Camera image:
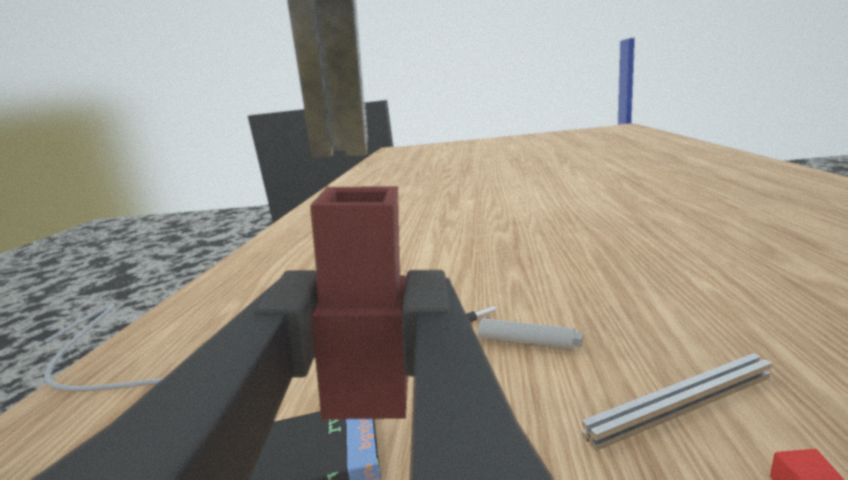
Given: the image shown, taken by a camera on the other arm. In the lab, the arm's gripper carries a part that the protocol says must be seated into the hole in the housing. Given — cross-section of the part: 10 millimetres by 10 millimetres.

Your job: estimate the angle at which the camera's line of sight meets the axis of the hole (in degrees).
76
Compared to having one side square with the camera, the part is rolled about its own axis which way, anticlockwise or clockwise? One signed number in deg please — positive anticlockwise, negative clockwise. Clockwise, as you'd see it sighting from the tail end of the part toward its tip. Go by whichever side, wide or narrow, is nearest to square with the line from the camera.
-6
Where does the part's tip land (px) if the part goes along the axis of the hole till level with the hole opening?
(344, 192)
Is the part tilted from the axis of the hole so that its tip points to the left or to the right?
right
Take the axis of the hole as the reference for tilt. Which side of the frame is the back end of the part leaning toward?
Left
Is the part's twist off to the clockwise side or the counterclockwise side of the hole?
counterclockwise
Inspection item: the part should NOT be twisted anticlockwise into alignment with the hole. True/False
True
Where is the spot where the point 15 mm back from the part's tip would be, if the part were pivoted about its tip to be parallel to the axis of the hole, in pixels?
(335, 62)
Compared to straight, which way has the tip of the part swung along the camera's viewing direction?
Away from the camera
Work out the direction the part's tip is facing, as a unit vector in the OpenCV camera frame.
[-0.01, 0.84, 0.55]
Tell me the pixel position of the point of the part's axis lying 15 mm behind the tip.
(331, 64)
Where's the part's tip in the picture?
(340, 146)
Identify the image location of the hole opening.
(357, 194)
